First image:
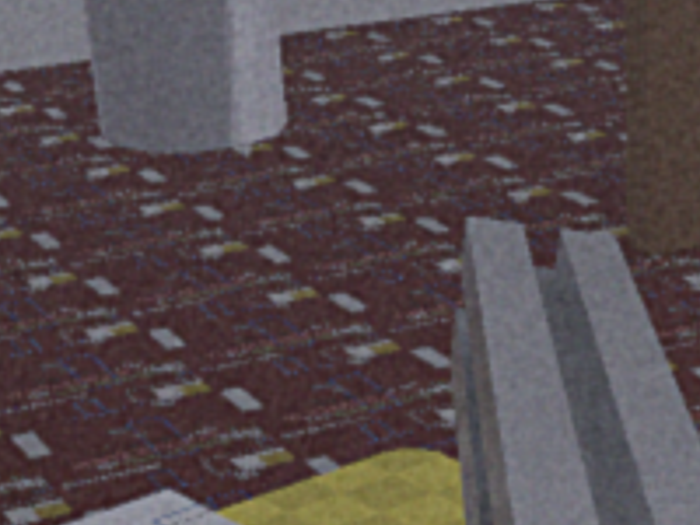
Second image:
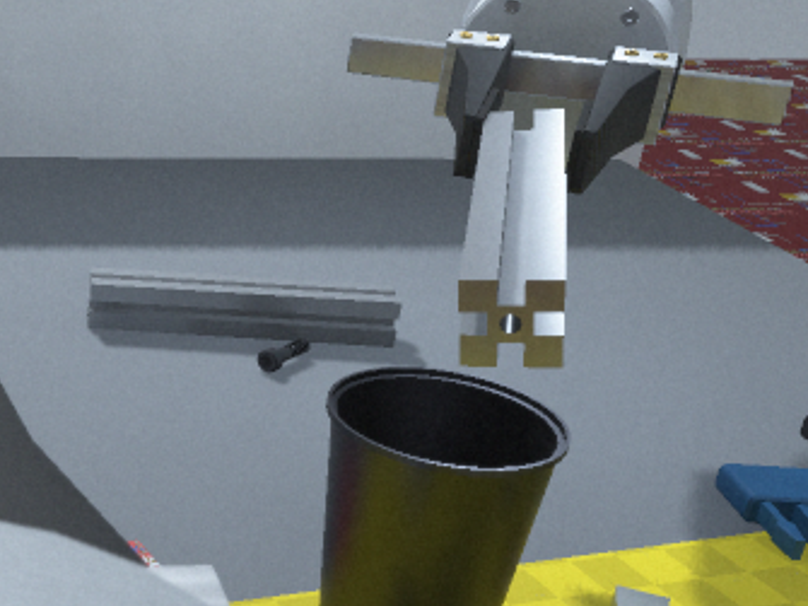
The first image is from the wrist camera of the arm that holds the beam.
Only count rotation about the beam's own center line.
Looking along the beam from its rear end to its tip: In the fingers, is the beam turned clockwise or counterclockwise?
clockwise
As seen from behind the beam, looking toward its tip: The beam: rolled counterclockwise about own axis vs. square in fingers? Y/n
no
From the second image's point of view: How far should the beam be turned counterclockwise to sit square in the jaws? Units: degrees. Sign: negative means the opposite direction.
-10.1
